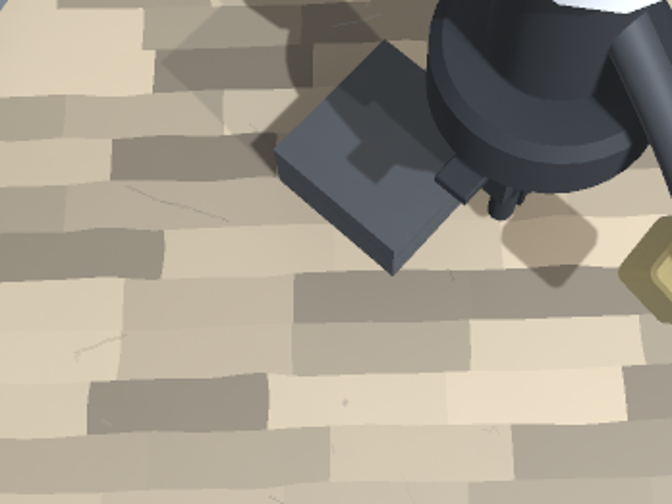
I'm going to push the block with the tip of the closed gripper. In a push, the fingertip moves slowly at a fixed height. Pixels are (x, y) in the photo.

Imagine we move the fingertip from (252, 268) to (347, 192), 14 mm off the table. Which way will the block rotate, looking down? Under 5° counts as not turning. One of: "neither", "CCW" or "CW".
neither

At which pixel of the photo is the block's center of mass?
(388, 157)

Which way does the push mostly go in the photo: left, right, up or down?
right
